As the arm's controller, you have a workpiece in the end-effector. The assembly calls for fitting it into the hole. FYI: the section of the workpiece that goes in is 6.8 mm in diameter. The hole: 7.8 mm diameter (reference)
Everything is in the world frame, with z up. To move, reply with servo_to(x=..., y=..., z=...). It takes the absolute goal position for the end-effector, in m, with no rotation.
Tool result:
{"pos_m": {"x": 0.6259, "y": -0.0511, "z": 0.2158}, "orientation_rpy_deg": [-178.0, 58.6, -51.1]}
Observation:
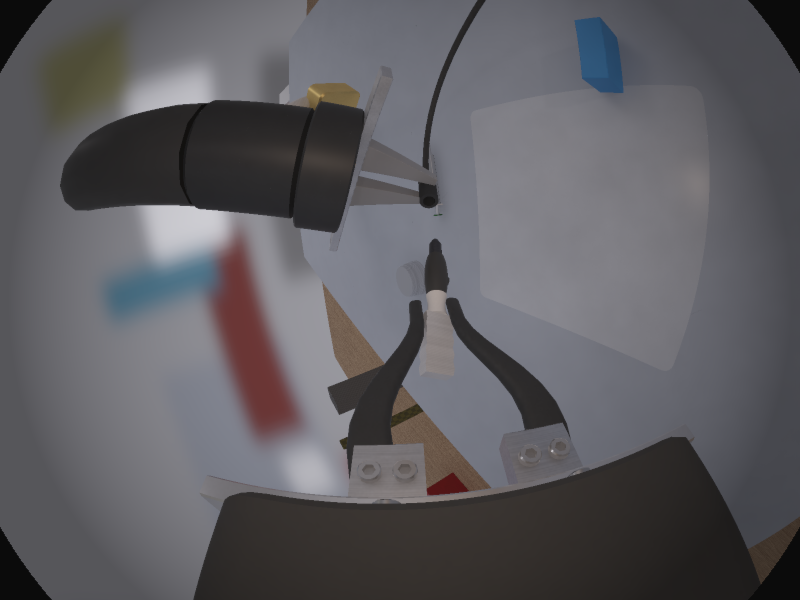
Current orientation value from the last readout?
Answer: [-178.0, 58.6, -51.1]
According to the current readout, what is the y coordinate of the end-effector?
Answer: -0.0511
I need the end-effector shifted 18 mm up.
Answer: servo_to(x=0.6259, y=-0.0511, z=0.2338)
